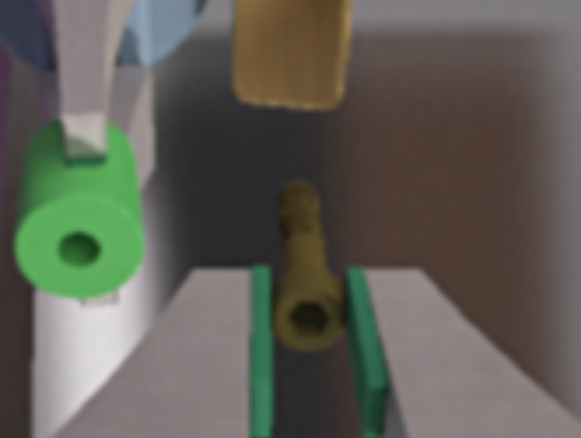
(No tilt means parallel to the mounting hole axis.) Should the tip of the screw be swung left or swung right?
It should be swung left.

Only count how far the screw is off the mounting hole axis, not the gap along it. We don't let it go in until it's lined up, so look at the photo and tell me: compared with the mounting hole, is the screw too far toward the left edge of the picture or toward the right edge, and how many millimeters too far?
Toward the right edge, 35.4 mm

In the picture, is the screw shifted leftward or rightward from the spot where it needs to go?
It's shifted rightward.

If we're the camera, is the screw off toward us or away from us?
toward us

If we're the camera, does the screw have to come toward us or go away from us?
away from us

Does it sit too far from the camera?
No.

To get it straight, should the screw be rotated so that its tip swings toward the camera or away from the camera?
Toward the camera

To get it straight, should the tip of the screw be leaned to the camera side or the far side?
Lean it 12.0° to the camera side.

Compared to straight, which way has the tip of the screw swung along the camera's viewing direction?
Away from the camera
